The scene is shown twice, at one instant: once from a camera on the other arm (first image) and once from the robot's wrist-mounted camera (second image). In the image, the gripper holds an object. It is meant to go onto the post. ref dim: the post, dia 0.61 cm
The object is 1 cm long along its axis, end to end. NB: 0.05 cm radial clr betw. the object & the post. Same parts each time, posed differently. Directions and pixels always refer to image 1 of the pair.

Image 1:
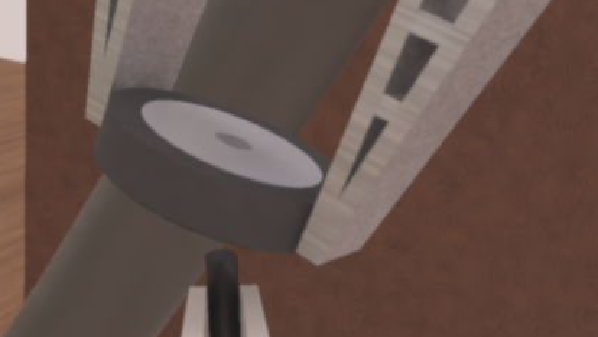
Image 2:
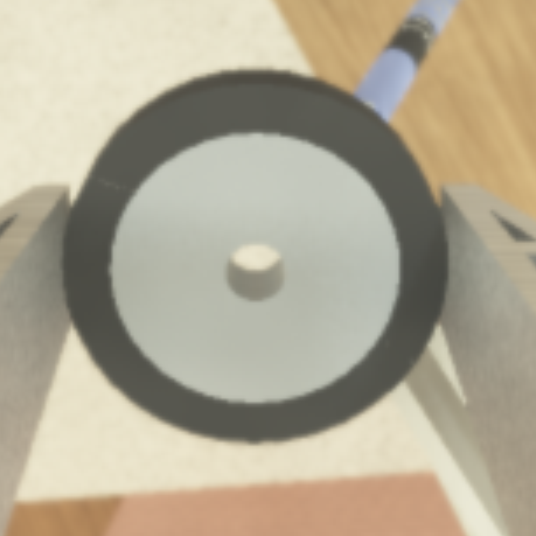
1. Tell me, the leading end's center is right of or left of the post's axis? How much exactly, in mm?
0.3 mm left

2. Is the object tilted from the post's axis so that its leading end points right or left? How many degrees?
23° left
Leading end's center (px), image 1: (215, 189)
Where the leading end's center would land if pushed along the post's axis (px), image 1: (218, 249)
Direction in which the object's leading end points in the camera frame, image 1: [-0.36, 0.85, 0.38]

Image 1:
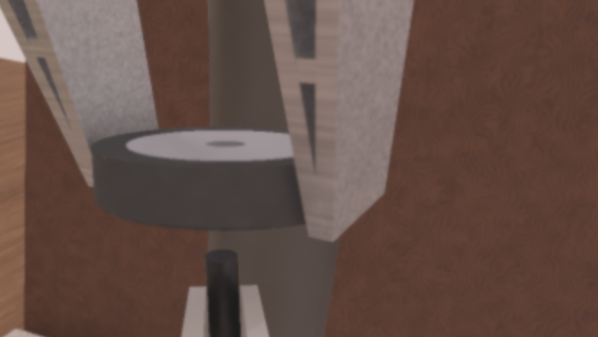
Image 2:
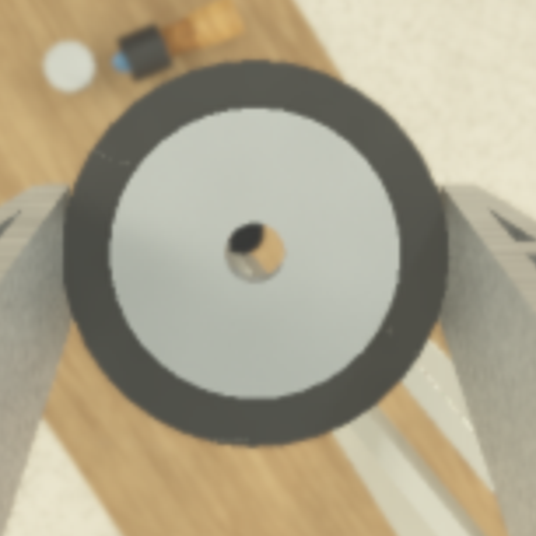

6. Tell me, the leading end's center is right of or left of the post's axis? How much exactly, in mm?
1.4 mm right

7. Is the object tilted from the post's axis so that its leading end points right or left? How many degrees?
3° left
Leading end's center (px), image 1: (225, 198)
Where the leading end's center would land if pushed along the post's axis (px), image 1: (228, 258)
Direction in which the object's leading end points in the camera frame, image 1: [-0.01, 0.96, 0.28]

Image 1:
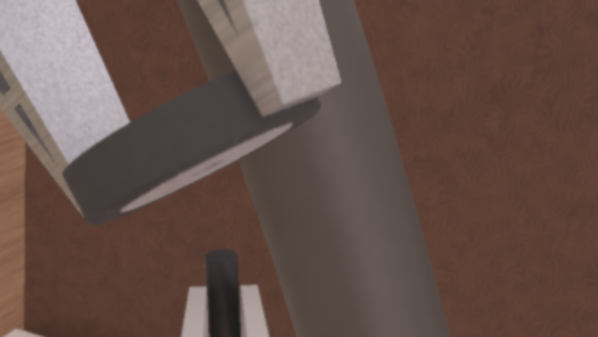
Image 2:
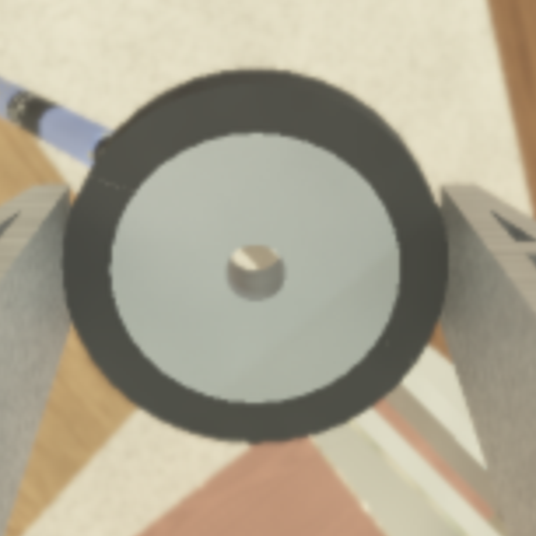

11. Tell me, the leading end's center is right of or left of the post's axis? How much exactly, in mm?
1.5 mm left

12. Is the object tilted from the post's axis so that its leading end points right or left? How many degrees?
24° right
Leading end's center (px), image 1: (207, 168)
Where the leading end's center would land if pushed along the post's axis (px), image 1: (212, 256)
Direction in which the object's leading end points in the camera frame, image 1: [0.45, 0.89, 0.06]
